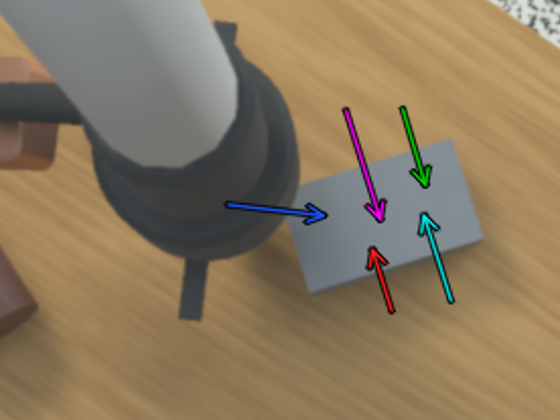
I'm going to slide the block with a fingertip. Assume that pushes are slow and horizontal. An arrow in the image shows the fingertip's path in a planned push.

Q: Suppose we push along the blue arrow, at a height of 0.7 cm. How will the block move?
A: It slides along with almost no turn.
